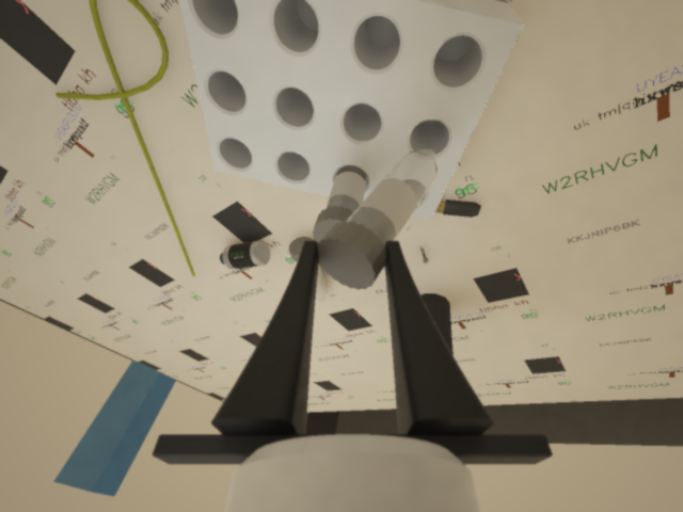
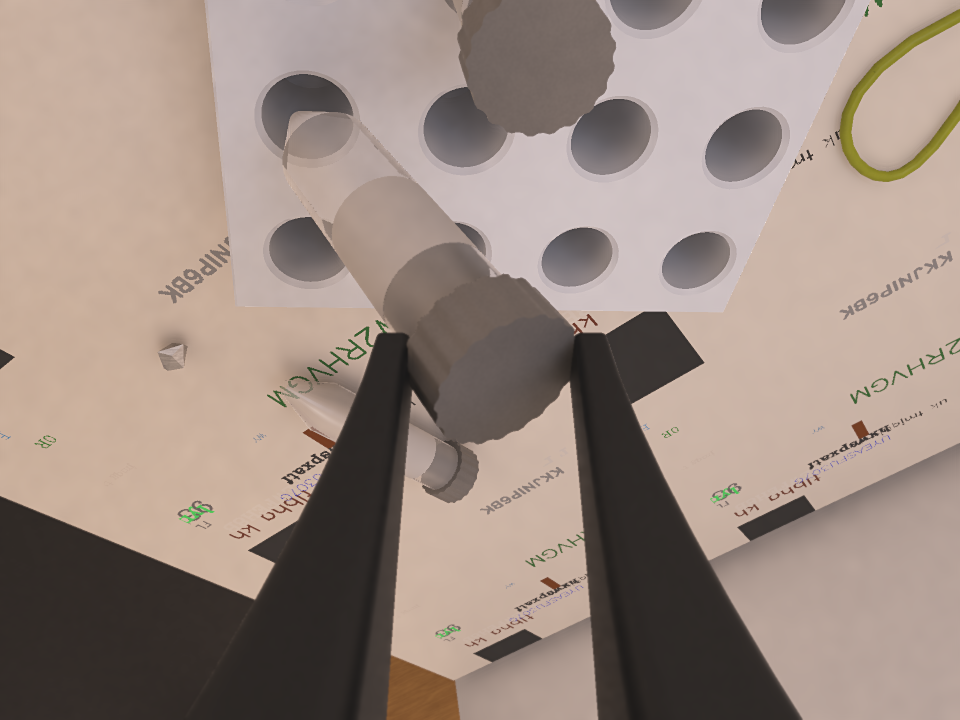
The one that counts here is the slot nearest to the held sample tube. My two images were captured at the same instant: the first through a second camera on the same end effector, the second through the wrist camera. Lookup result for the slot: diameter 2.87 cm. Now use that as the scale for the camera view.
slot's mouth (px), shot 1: [429, 140]
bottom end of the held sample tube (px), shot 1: [430, 153]
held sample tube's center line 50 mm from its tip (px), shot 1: [403, 188]
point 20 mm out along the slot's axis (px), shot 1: [429, 154]
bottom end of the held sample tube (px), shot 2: [300, 121]
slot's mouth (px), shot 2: [308, 121]
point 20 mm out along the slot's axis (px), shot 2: [307, 152]
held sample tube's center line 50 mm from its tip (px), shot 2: [365, 203]
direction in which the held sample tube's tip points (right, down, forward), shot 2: [-0.49, -0.62, 0.61]
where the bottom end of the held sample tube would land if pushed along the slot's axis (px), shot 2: [300, 106]
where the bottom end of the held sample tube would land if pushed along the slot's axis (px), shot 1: [430, 146]
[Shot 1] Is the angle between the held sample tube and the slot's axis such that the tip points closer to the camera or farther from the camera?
farther
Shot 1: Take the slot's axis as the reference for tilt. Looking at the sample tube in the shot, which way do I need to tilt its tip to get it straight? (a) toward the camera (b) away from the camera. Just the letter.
a
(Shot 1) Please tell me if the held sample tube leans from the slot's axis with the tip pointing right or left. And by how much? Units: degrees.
right, 20 degrees
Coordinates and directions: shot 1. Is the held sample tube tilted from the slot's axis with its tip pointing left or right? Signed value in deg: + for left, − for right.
-20
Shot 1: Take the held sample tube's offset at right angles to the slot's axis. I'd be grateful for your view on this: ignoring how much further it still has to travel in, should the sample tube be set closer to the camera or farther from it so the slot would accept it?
closer
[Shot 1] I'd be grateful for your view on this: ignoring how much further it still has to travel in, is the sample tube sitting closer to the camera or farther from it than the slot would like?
farther
